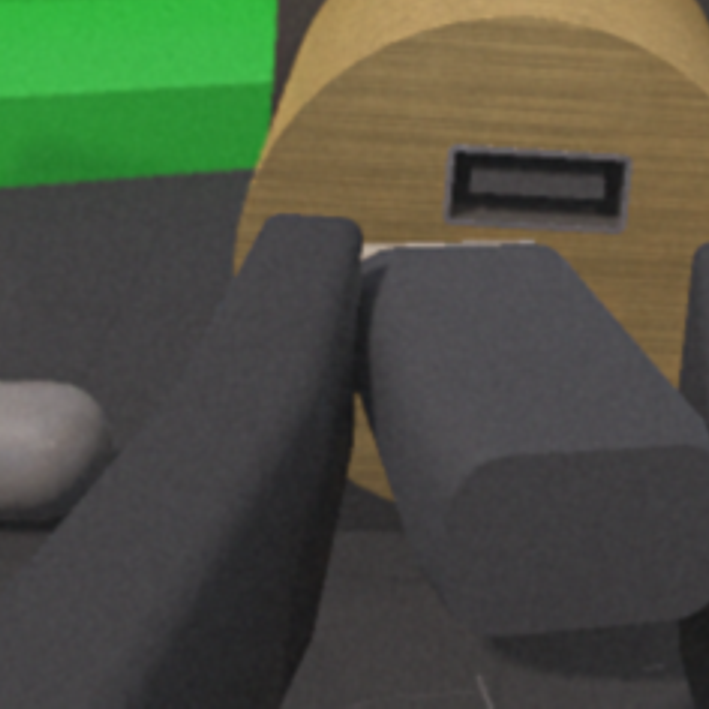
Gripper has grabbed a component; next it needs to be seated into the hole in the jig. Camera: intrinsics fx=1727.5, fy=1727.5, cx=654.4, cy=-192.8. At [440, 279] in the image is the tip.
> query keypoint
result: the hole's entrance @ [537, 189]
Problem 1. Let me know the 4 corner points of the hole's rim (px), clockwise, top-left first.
[454, 150], [626, 160], [619, 228], [448, 218]
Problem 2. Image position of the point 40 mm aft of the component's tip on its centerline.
[552, 471]
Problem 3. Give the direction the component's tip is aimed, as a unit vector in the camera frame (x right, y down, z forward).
[-0.29, -0.03, 0.96]
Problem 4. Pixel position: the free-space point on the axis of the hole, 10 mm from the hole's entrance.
[539, 237]
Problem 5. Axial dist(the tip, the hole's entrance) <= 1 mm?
no
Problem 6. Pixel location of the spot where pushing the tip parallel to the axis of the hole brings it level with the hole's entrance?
[448, 196]
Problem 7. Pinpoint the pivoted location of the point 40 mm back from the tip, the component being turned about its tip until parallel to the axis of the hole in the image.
[411, 591]
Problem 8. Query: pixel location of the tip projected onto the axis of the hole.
[540, 272]
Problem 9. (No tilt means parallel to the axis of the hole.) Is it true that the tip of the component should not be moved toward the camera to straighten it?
No
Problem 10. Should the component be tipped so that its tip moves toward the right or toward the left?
Its tip should move toward the right.
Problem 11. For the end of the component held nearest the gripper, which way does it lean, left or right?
right
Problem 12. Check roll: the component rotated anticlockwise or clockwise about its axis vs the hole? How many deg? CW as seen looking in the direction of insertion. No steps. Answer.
anticlockwise, 1 deg
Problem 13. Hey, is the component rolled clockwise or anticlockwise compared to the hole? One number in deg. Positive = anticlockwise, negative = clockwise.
+1
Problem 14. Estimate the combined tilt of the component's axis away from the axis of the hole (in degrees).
16 deg
